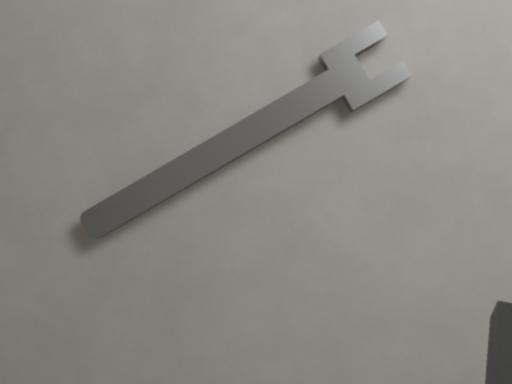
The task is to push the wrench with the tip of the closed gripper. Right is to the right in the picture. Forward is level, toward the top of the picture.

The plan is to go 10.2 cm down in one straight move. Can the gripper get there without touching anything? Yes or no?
Yes
